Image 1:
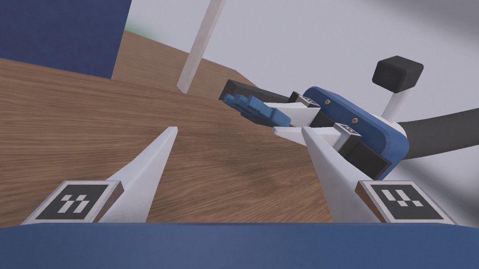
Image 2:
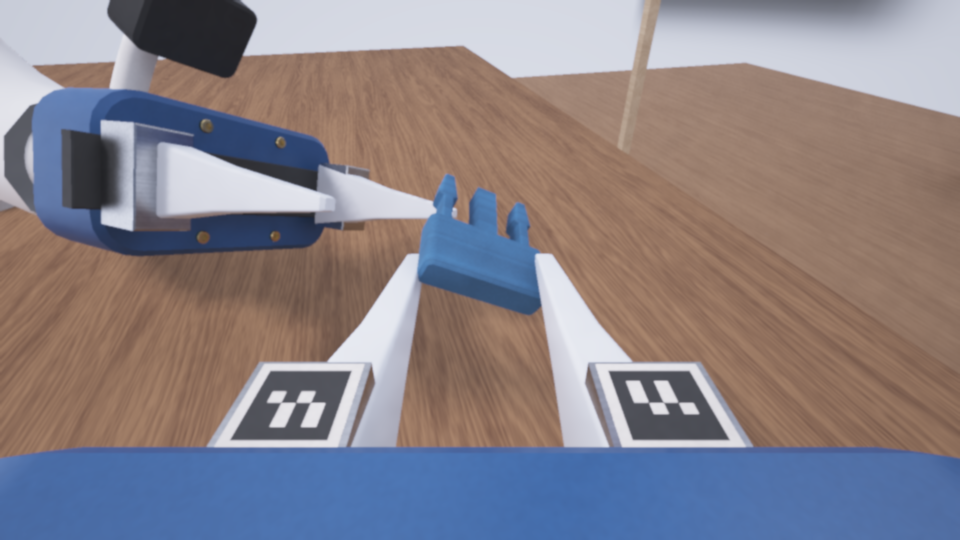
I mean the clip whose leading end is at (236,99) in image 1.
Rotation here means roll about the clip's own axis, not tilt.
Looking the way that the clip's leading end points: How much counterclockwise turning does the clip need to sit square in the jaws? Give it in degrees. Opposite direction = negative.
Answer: +26
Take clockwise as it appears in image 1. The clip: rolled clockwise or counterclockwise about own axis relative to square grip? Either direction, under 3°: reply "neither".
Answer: Counterclockwise
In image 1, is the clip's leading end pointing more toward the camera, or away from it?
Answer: Toward
